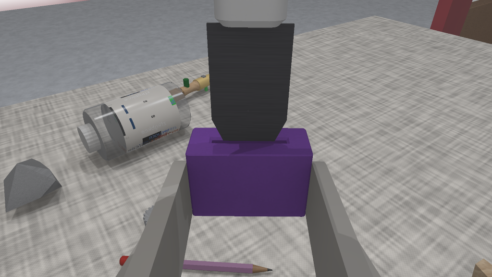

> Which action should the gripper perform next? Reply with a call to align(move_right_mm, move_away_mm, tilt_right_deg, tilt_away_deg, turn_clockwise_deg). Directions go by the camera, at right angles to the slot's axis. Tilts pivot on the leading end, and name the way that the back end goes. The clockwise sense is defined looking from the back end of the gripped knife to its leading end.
align(0.1, 0.6, 0, 0, 0)
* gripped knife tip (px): x=248, y=140
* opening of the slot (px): x=249, y=140
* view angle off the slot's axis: 58.3°
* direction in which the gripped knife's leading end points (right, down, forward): [-0.01, 0.85, 0.52]
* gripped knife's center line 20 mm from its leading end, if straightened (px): x=249, y=83
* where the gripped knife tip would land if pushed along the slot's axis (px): x=248, y=141
